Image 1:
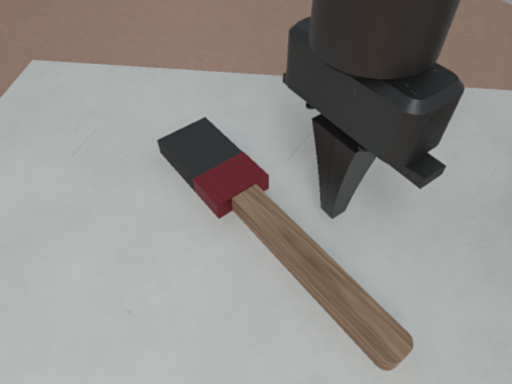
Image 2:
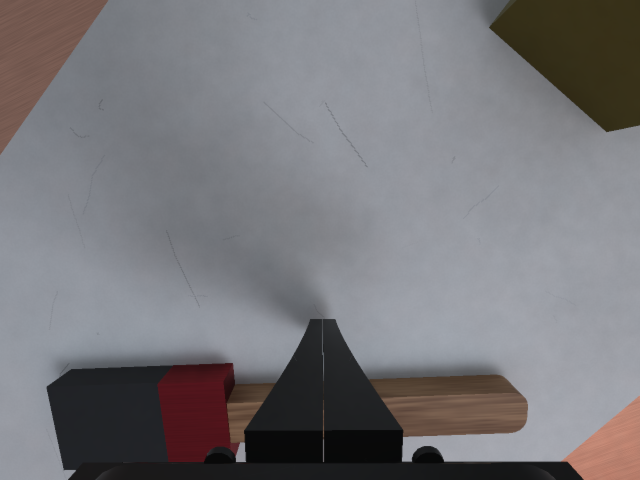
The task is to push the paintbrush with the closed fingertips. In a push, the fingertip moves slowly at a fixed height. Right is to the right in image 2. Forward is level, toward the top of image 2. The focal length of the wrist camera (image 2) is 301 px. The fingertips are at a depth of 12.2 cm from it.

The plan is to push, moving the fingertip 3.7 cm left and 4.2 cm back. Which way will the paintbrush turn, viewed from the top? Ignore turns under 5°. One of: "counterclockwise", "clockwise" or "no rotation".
no rotation

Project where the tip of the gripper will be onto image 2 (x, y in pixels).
(236, 422)
